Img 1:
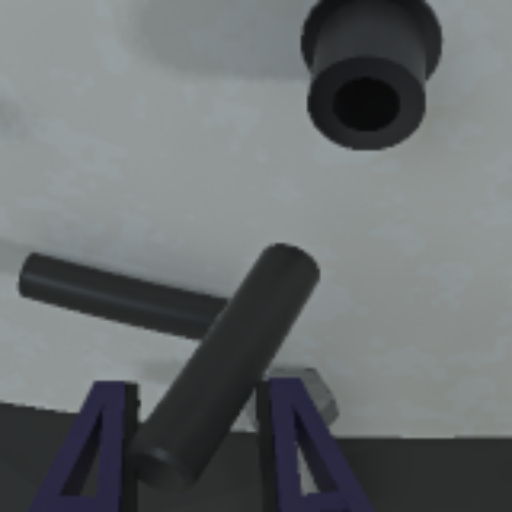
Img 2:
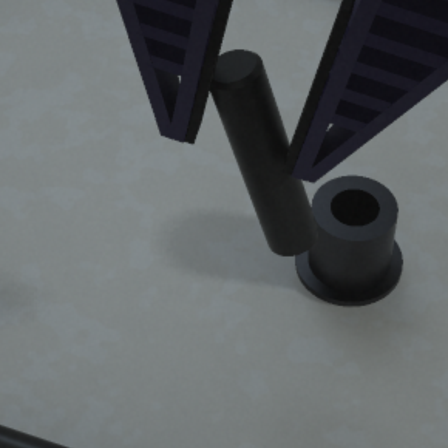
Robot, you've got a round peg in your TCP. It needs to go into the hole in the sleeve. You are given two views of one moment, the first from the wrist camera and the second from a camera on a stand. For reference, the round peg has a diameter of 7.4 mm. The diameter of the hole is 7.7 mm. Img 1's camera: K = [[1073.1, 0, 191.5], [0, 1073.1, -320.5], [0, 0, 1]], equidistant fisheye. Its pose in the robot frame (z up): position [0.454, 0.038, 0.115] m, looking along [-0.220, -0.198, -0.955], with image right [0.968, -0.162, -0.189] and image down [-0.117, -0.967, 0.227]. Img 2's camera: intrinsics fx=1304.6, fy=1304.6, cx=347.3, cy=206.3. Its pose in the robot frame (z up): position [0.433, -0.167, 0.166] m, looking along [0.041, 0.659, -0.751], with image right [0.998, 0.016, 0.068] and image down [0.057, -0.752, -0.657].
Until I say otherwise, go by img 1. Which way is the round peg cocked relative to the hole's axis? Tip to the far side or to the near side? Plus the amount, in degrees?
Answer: near side, 1°

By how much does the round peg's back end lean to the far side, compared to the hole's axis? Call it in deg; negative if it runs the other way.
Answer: 1

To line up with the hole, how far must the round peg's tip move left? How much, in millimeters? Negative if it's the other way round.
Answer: -5.9

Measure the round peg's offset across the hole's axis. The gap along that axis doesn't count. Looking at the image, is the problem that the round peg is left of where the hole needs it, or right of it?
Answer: It's left of it.

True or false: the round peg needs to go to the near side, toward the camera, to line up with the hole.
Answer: True

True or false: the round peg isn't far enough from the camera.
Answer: False

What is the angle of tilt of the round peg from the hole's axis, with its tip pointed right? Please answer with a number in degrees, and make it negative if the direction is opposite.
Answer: 16

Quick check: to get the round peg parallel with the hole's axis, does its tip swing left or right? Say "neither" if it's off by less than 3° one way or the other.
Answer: left
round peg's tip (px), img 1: x=292, y=264
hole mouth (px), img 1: x=366, y=105
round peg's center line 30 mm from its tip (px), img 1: x=169, y=453
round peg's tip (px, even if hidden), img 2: x=294, y=239
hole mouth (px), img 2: x=355, y=207
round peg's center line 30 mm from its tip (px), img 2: x=238, y=82
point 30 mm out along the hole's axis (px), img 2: x=370, y=64
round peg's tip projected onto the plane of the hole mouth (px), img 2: x=291, y=282
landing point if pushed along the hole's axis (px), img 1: x=301, y=208

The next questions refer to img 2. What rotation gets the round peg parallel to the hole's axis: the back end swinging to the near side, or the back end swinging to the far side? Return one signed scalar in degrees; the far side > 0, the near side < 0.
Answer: -1
